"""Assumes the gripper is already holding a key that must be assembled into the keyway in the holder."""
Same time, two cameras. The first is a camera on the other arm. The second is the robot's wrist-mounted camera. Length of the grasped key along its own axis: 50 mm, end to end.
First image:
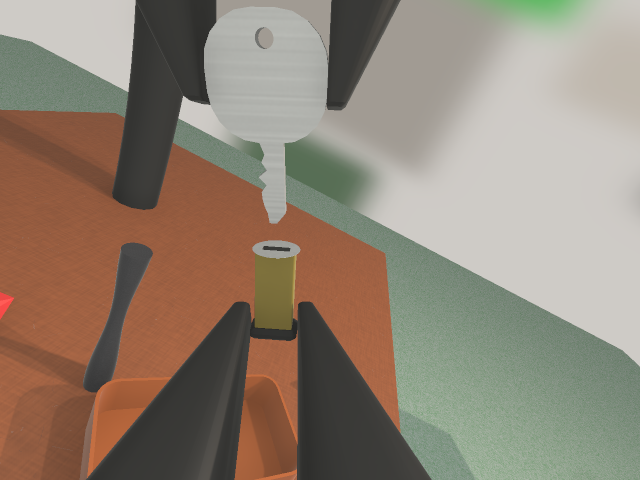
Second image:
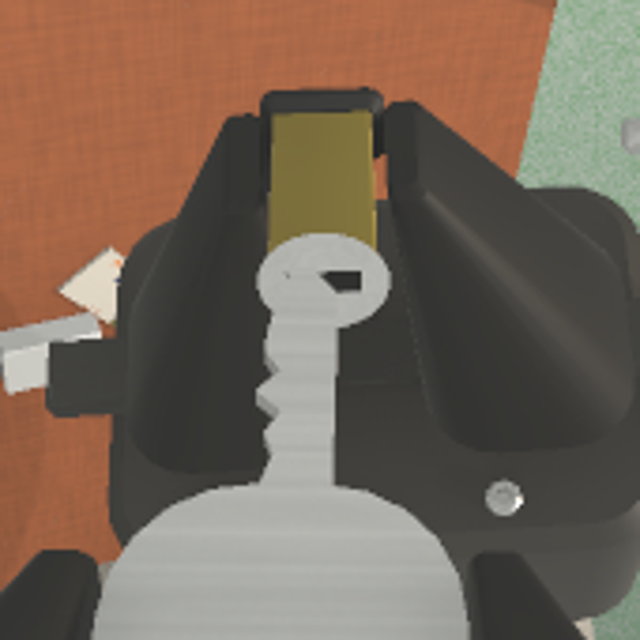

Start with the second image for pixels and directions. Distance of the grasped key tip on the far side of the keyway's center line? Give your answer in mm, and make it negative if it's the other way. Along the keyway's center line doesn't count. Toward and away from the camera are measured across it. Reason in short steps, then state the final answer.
The second image: leading end at (301,274), keyway at (324,282)
The first image: leading end at (274,221), keyway at (276,248)
Let g be the gap along the axis, d the offset away from the second image's camera, and s the offset to the right in the second image
s ≈ -2.1 mm
In the second image it looks -0.8 mm out along the axis: 0.69 g + 0.72 d + 0.01 s = -0.8
In the first image it looks 7.6 mm out along the axis: 0.93 g - 0.37 d - 0.07 s = 7.6
Solving: g = 5.5 mm, d = -6.3 mm
=> -6.3
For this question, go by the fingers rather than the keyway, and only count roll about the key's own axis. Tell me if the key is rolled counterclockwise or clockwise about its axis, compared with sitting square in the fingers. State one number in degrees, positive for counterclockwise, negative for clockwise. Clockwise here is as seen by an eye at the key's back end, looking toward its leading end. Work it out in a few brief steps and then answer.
Across its leading end, its midline runs from (290,273) to (312,274)
Square in the fingers, that would run from (290,273) to (312,274)
So it's rolled about 0°
=> 0
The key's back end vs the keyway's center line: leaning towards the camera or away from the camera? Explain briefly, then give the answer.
If it were straight, the key would be seen about 43° from end-on
It's seen about 53° from end-on
Its back end leans 53 - 43 = 10° away from the camera, so its leading end points towards the camera
=> away
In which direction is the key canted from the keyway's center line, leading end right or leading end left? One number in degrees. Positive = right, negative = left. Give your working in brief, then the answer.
Leading end at (301,274)
30 mm back along its center line: (285,586)
If it were straight, that would be at (297,553)
The difference has a component of 13.1 px left
At about 13.34 px/mm, that's 13.1 / 13.34 = 1.0 mm
Its back end leans asin(1.0 / 30) = 2° that way, so its leading end points right
=> 2
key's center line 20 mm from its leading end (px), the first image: (270,149)
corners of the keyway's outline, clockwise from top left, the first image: (263,245), (290,247), (289,251), (261,249)
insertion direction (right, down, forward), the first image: [-0.07, 0.94, 0.34]
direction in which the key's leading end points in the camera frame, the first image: [-0.02, 0.87, 0.49]
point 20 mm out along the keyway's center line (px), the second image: (324,443)
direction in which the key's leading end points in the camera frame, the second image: [-0.01, -0.83, 0.56]
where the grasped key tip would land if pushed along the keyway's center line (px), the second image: (301,233)
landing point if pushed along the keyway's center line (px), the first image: (273,240)
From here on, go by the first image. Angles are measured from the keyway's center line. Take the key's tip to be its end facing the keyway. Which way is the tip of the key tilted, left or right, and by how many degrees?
Right, 4 degrees
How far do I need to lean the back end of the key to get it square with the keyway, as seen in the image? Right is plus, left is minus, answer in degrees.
4°
